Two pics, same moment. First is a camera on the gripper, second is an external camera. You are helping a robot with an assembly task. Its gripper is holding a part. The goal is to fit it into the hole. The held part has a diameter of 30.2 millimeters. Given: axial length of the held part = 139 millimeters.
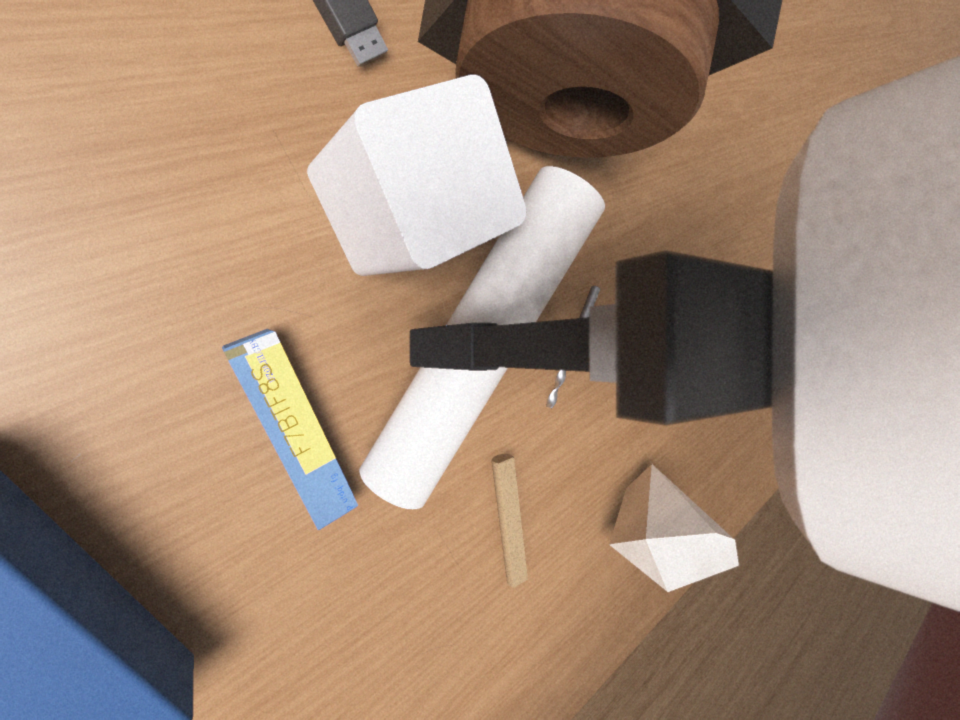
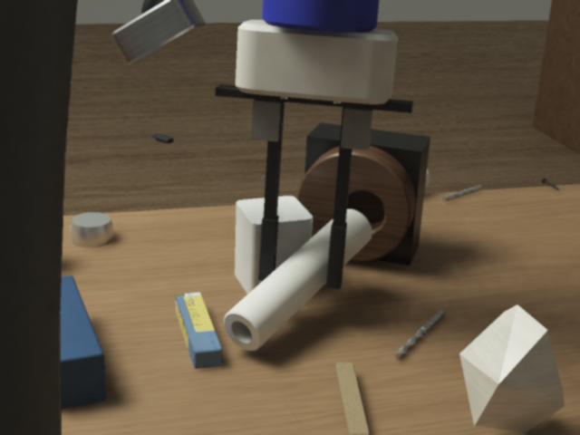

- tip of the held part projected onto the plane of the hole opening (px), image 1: (585, 115)
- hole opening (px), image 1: (585, 115)
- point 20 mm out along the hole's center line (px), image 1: (575, 165)

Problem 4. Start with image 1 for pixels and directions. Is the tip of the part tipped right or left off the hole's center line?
right

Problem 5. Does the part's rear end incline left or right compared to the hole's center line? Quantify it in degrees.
left, 21 degrees
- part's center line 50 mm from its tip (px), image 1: (505, 299)
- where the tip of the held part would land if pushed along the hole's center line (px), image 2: (363, 212)
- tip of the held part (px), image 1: (570, 191)

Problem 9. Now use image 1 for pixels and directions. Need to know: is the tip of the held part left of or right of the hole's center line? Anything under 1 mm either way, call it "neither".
neither
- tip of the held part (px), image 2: (354, 227)
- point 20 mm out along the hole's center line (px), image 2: (357, 222)
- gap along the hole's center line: 30 mm
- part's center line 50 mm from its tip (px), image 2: (317, 261)
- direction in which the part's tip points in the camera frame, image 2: [0.57, -0.47, 0.67]
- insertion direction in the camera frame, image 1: [0.18, -0.98, -0.03]
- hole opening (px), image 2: (363, 212)
